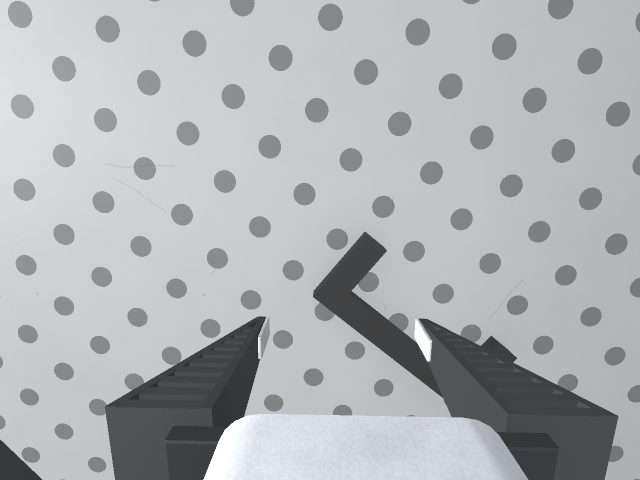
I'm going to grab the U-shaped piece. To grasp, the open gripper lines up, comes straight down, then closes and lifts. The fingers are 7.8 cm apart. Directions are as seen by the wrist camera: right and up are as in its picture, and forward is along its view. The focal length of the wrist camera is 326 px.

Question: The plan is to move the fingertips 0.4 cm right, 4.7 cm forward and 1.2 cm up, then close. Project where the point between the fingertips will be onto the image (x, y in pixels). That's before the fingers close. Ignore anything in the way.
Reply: [342, 291]

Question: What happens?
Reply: It's held firmly, and lifts cleanly.

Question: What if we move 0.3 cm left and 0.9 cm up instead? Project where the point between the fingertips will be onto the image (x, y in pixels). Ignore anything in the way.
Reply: [336, 309]

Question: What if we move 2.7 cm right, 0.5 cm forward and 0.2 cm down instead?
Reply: [390, 328]

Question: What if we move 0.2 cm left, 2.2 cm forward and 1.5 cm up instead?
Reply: [336, 293]

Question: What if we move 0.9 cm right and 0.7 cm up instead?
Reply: [358, 313]

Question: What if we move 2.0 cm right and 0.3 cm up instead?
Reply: [378, 320]

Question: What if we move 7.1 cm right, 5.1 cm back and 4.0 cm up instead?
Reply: [535, 257]
